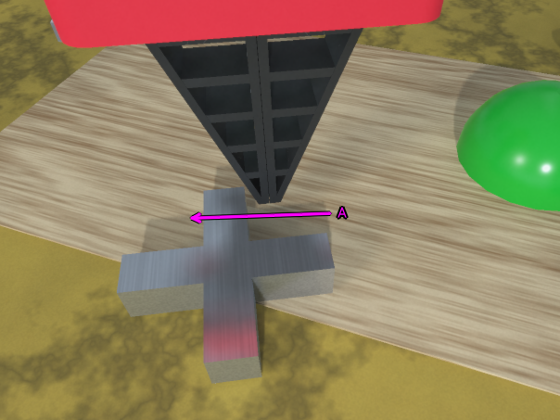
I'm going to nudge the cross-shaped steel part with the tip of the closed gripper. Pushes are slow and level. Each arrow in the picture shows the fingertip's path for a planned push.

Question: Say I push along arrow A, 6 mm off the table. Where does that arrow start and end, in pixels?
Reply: From [329, 213] to [192, 218]

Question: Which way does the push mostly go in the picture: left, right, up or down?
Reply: left

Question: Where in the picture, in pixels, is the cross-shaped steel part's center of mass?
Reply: [229, 274]

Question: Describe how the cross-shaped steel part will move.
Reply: It slides, and turns counterclockwise by about 35° (seen from above).
